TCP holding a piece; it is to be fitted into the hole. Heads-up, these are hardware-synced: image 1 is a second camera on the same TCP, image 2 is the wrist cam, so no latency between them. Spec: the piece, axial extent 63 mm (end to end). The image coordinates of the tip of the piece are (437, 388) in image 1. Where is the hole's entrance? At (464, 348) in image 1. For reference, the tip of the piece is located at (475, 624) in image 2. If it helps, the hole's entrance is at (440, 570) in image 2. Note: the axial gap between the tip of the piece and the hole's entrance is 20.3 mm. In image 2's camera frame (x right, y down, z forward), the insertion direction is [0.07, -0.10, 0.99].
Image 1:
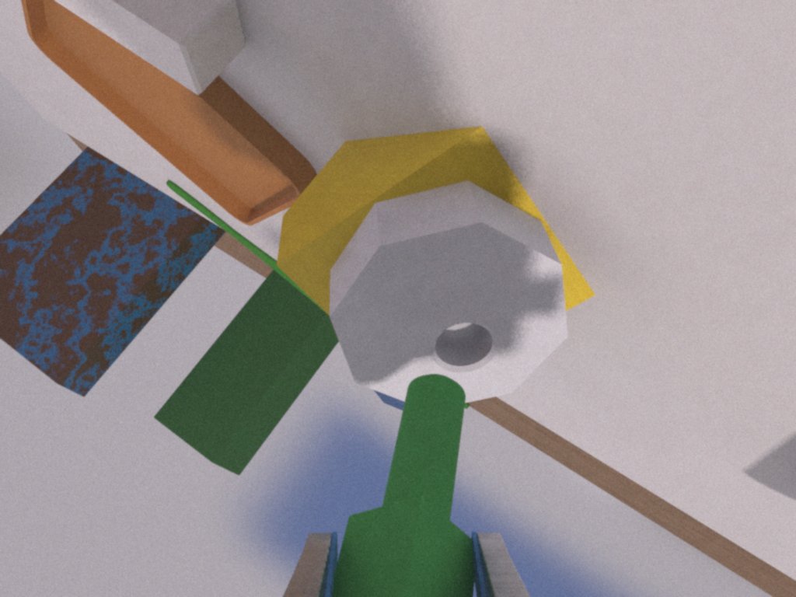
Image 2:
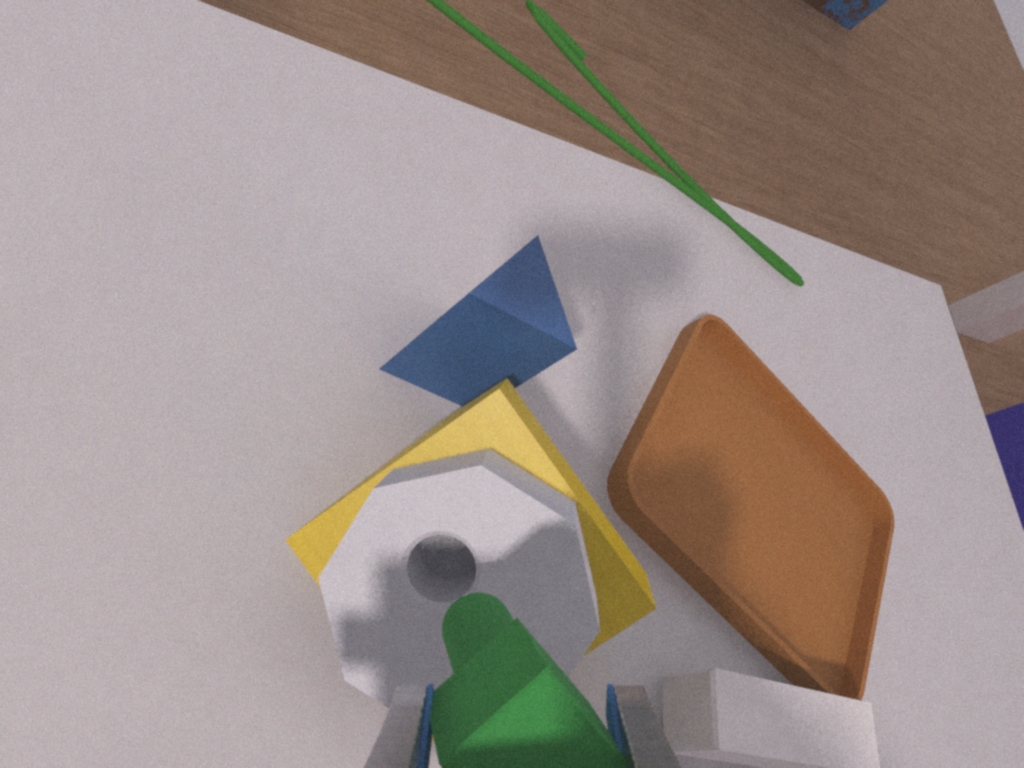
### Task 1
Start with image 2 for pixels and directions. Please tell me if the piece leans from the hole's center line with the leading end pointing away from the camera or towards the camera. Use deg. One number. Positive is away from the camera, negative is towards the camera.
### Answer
9

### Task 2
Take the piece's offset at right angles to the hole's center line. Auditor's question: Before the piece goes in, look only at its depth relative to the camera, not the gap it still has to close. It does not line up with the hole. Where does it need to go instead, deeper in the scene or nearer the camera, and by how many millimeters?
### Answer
Nearer the camera, 1.1 mm

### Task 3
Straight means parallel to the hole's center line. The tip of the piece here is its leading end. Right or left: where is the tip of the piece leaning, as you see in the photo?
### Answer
left

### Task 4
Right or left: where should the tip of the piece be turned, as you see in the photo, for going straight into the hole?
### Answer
right
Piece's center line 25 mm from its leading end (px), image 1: (423, 470)
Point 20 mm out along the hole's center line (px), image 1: (476, 398)
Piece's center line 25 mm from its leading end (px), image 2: (494, 667)
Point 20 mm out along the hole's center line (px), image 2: (426, 600)
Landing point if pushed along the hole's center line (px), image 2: (484, 591)
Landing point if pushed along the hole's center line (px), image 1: (428, 337)

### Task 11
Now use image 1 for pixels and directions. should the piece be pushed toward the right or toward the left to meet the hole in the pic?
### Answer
toward the right

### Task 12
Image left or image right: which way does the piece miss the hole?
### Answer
Image left
